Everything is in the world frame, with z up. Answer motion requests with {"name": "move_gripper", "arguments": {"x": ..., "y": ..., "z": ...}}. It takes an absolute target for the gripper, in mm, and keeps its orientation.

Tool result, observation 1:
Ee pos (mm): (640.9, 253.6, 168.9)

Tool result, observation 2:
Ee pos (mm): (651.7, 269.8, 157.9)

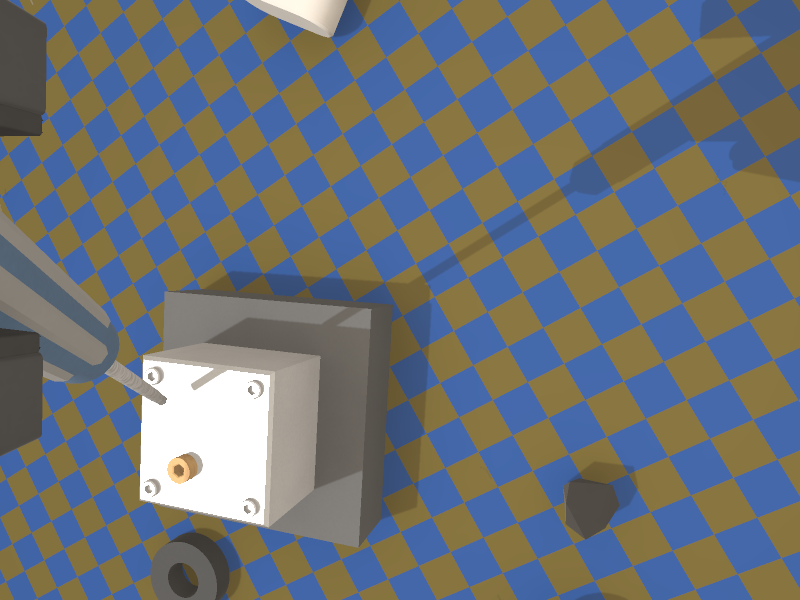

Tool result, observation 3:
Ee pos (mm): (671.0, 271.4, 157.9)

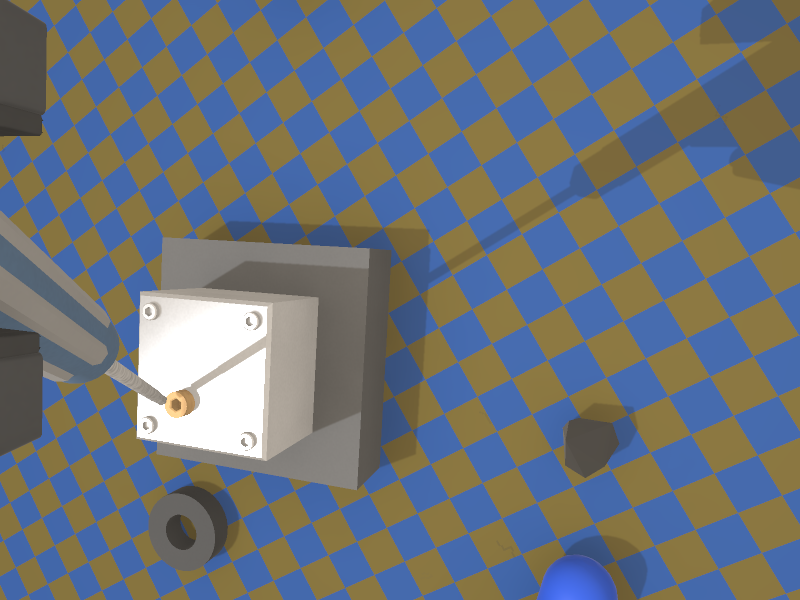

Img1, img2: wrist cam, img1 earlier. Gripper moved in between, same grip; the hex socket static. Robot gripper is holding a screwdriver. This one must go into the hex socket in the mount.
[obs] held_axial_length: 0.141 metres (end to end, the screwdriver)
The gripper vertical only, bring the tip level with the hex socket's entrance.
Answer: {"name": "move_gripper", "arguments": {"x": 671.0, "y": 271.4, "z": 153.9}}
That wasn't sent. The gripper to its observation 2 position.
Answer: {"name": "move_gripper", "arguments": {"x": 651.7, "y": 269.8, "z": 157.9}}
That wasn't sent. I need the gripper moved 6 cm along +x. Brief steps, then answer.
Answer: Now at (671.0, 271.4, 157.9)
Move by (60.0, 0.0, 0.0)
x: 671.0 + 60.0 = 731.0
y: 271.4 + 0.0 = 271.4
z: 157.9 + 0.0 = 157.9
Final answer: {"name": "move_gripper", "arguments": {"x": 731.0, "y": 271.4, "z": 157.9}}
